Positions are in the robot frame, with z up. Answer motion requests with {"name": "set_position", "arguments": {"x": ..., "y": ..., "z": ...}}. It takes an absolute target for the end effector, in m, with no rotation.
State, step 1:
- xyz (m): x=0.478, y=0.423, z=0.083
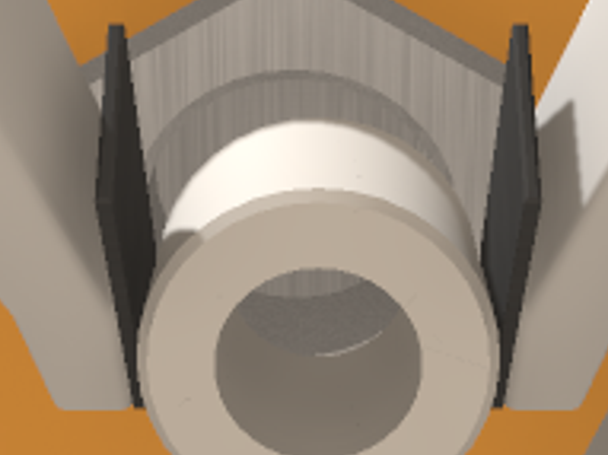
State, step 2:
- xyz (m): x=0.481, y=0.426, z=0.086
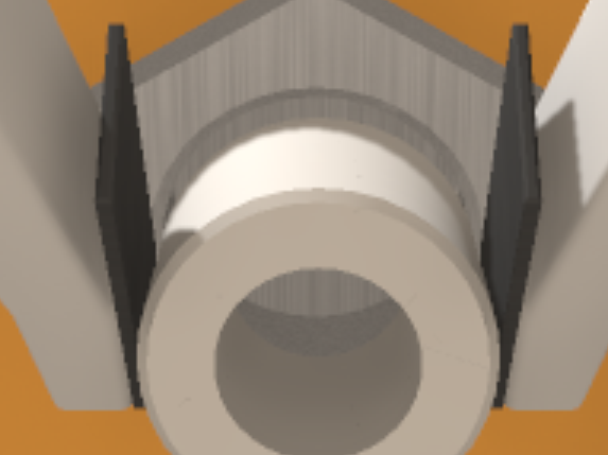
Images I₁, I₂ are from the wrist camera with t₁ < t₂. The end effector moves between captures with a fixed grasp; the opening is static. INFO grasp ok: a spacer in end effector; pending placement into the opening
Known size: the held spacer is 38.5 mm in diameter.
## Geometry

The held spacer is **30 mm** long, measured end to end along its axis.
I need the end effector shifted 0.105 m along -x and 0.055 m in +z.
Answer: {"name": "set_position", "arguments": {"x": 0.376, "y": 0.426, "z": 0.141}}
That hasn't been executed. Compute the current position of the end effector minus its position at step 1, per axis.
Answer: x=0.003, y=0.003, z=0.003
